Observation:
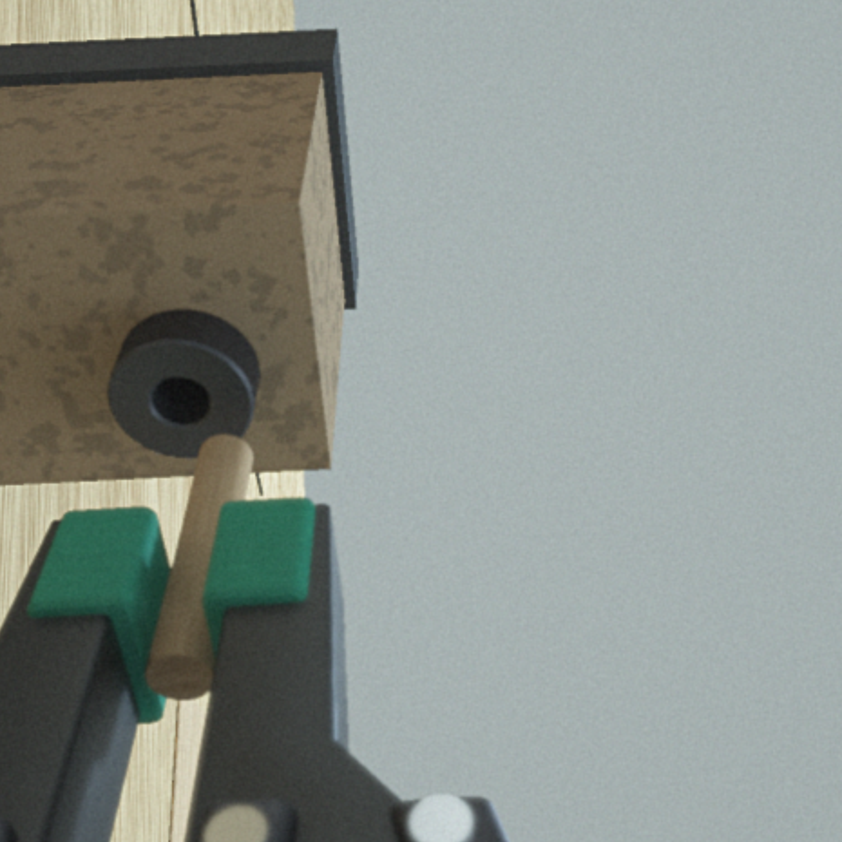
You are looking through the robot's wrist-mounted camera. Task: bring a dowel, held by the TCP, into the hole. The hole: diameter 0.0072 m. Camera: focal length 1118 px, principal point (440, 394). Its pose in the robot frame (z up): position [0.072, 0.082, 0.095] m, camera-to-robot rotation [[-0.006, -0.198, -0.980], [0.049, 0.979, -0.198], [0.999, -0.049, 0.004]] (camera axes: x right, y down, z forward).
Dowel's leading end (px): (226, 456)
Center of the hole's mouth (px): (180, 402)
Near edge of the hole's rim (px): (185, 379)
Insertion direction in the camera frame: [-0.03, -0.56, 0.82]
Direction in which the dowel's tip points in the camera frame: [-0.03, -0.56, 0.82]
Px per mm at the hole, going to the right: 8.2
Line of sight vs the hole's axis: 36°
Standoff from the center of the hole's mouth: 4.5 mm
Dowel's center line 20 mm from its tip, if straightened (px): (203, 567)
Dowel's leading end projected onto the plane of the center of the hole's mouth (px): (230, 434)

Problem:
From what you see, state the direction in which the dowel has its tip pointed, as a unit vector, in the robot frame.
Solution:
[-0.70, -0.72, 0.00]

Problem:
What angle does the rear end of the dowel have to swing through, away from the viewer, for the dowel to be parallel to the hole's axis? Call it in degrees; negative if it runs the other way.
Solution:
0

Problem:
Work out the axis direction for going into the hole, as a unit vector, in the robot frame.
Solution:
[-0.70, -0.72, 0.00]

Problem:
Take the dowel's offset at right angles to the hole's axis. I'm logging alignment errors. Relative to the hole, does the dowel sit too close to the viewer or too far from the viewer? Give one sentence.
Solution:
It sits too far from the viewer.

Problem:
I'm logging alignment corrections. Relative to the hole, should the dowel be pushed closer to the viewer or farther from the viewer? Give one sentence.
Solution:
It should be pushed closer to the viewer.
